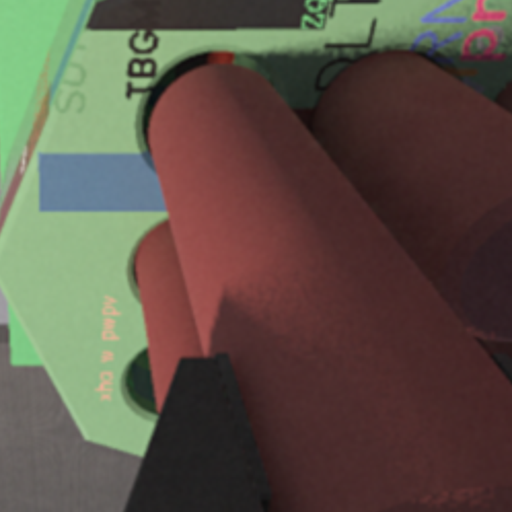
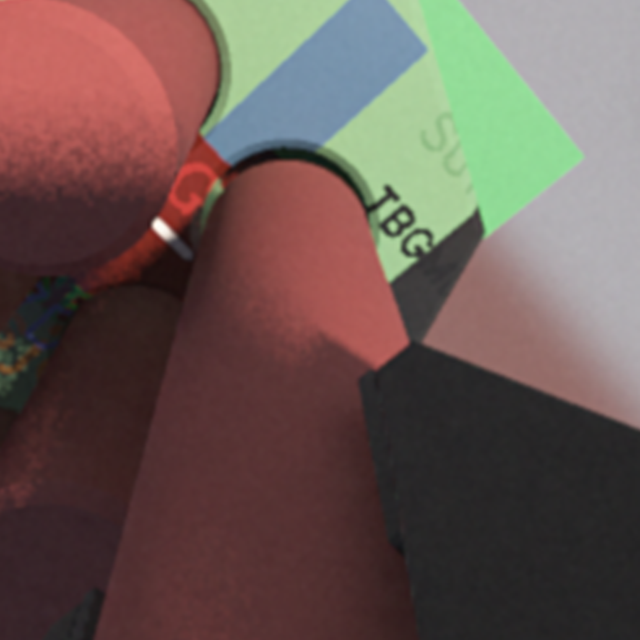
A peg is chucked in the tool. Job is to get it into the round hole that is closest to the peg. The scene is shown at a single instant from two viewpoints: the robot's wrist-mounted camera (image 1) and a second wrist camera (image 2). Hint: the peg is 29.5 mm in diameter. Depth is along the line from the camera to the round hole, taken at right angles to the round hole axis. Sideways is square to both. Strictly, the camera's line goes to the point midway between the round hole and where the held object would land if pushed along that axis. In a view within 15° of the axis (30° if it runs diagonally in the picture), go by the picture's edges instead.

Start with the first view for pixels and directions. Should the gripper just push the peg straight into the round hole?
Yes. It's lined up and straight, so guide it straight in.
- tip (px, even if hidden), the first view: (213, 127)
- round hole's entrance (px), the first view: (210, 122)
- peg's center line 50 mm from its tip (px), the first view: (267, 236)
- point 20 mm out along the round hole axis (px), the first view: (227, 156)
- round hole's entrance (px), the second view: (285, 232)
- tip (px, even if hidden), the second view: (285, 239)
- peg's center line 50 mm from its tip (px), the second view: (290, 360)
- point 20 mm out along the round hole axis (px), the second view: (286, 269)
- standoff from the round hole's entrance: 3.6 mm
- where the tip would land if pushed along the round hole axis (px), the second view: (285, 233)
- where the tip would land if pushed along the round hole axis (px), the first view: (211, 121)
